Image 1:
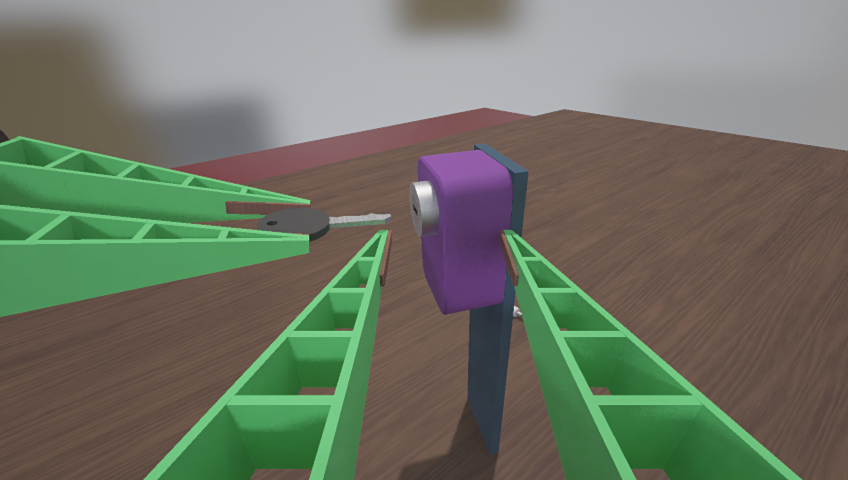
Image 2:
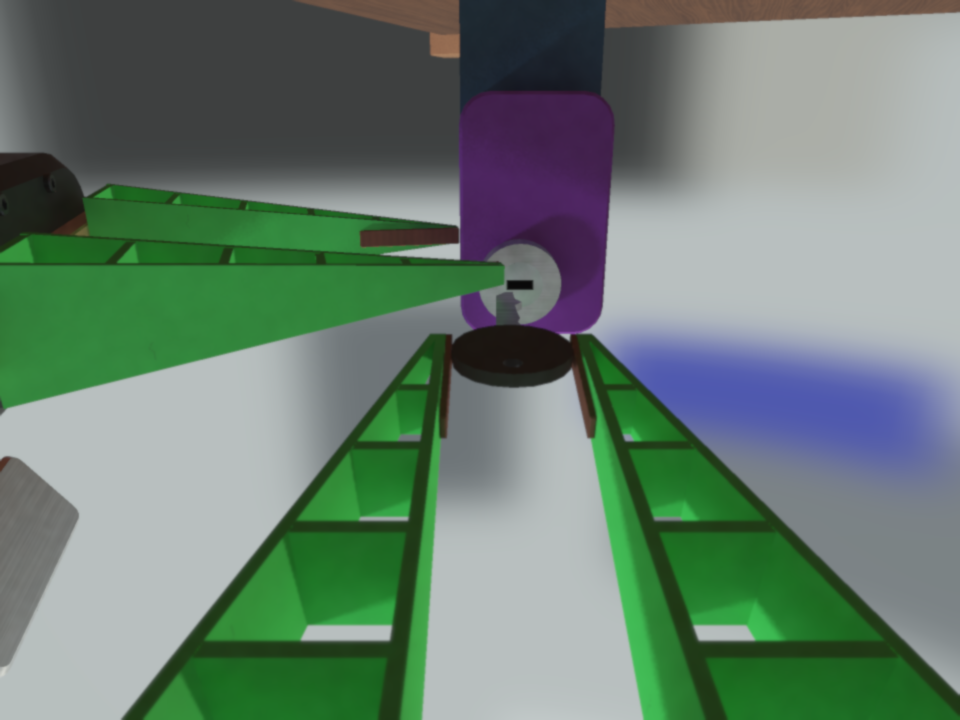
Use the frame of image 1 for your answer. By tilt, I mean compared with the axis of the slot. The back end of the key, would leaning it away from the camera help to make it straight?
Yes

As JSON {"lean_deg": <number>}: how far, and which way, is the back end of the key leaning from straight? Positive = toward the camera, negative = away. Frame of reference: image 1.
{"lean_deg": 3}

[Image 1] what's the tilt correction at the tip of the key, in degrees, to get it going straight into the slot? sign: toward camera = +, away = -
+3°

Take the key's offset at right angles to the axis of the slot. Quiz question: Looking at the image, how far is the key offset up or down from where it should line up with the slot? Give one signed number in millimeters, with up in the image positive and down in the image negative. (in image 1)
-1.5 mm

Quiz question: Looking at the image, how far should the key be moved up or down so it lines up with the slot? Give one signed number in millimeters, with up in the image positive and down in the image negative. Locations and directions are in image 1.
+1.5 mm

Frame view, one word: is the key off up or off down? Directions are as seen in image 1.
down

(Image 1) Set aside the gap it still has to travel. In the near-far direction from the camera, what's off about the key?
It's too near the camera.

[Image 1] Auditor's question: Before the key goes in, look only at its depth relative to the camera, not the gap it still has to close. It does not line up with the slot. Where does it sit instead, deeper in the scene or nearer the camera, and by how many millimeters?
Nearer the camera, 3.2 mm

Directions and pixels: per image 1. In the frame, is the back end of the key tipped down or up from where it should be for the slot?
up

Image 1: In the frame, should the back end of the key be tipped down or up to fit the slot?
down
